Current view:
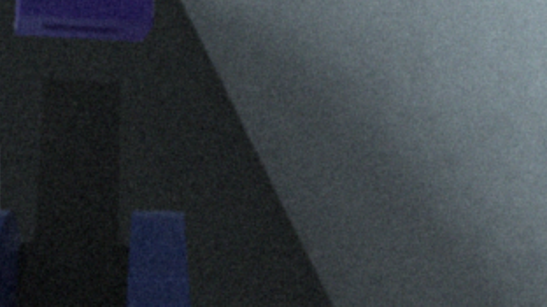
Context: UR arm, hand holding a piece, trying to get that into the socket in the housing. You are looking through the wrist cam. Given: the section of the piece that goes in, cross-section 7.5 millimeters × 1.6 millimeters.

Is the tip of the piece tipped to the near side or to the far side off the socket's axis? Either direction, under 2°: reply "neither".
neither
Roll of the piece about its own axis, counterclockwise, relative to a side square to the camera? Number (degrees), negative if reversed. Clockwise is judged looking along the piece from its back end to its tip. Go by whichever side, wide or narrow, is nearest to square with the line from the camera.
-6
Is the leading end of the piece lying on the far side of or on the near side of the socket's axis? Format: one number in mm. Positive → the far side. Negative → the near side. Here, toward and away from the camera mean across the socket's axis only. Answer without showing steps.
0.0
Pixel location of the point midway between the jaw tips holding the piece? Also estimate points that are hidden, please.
(77, 280)
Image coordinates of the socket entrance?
(83, 28)
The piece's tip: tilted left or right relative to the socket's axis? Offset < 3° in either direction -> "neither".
neither
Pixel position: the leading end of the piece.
(81, 82)
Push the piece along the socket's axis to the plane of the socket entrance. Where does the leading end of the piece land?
(83, 28)
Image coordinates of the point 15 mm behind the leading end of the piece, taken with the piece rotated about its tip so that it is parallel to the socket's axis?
(74, 250)
